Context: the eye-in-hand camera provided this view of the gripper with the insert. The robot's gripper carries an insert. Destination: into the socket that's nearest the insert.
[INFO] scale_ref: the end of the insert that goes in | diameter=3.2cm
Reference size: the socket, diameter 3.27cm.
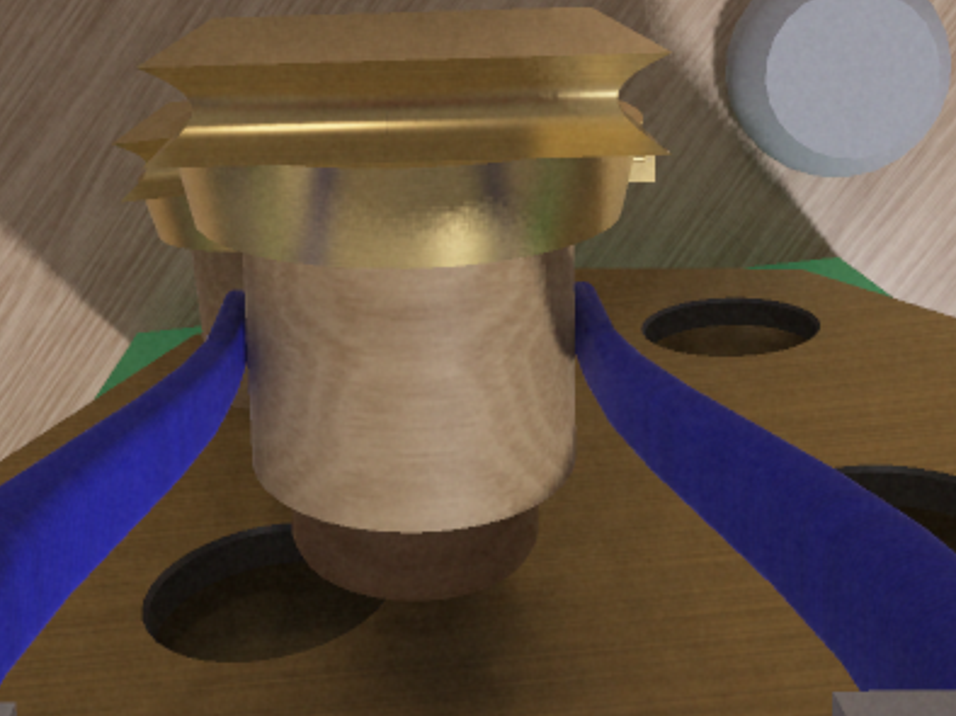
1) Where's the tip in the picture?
(415, 533)
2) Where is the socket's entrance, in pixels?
(269, 585)
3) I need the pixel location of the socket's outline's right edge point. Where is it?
(388, 566)
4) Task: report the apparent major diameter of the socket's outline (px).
245 px
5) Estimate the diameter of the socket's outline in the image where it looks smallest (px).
125 px
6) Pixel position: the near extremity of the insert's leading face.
(432, 600)
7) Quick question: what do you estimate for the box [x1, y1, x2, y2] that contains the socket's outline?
[147, 525, 388, 658]
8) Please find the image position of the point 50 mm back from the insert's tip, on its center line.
(405, 157)
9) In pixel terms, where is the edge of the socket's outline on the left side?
(148, 604)
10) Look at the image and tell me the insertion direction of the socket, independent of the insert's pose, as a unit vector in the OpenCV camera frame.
[0.12, 0.99, 0.11]
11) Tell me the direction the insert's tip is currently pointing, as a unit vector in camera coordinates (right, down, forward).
[0.03, 0.99, 0.14]
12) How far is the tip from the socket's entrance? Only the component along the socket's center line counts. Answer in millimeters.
7 mm
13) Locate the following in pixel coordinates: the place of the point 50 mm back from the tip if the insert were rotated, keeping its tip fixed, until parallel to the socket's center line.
(370, 157)
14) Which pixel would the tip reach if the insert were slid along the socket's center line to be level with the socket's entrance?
(422, 587)
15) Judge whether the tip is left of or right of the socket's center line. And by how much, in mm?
right, 20 mm
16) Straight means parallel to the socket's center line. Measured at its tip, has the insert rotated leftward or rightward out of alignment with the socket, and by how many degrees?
Leftward, 5°
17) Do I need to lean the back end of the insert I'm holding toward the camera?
No.
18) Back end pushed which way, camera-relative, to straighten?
Away from the camera.
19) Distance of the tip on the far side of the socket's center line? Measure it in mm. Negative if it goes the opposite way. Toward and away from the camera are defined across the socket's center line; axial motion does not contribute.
-7
